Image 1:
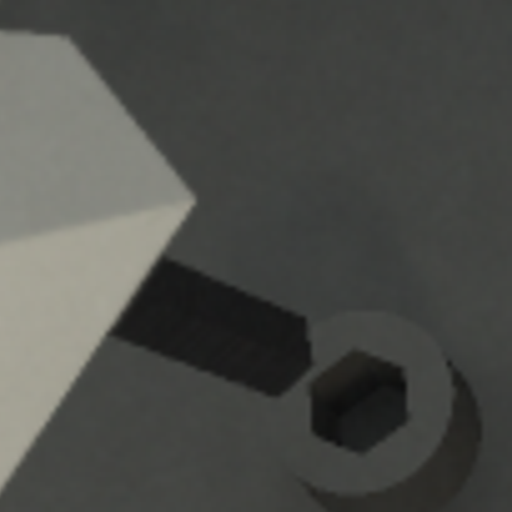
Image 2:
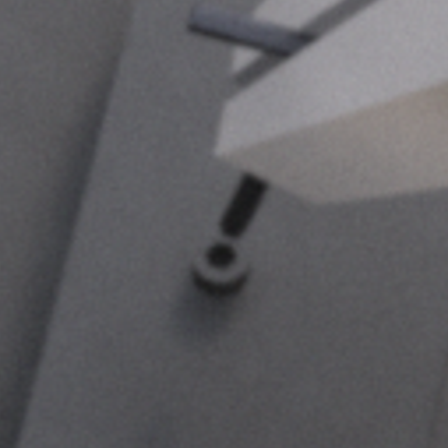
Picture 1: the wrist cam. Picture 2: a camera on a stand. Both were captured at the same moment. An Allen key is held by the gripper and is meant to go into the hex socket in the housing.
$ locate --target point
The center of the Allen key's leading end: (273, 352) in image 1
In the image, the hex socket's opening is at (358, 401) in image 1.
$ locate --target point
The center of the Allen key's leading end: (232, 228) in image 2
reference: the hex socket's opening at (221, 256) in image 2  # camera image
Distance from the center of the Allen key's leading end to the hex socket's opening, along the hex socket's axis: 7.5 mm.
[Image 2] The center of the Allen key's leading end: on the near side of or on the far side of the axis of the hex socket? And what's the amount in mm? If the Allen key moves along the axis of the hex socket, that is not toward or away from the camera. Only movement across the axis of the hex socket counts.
0.2 mm to the near side
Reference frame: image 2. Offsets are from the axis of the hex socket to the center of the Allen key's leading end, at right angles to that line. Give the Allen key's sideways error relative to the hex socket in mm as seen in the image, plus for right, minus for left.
+1.2 mm
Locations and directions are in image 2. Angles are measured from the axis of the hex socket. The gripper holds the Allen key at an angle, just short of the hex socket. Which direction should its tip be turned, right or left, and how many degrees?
Right, 12 degrees
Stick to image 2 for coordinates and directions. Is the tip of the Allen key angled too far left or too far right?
Too far left
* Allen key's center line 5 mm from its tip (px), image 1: (211, 326)
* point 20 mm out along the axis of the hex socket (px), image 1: (194, 200)
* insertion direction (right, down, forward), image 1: [0.34, 0.37, 0.87]
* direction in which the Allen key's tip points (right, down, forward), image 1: [0.48, 0.21, 0.85]
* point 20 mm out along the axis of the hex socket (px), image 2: (224, 176)
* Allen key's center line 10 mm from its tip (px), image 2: (251, 189)
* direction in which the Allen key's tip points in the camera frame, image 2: [-0.24, 0.54, 0.81]
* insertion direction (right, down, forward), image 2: [-0.03, 0.55, 0.83]
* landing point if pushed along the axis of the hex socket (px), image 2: (230, 257)
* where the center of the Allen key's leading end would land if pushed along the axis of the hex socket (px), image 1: (332, 421)
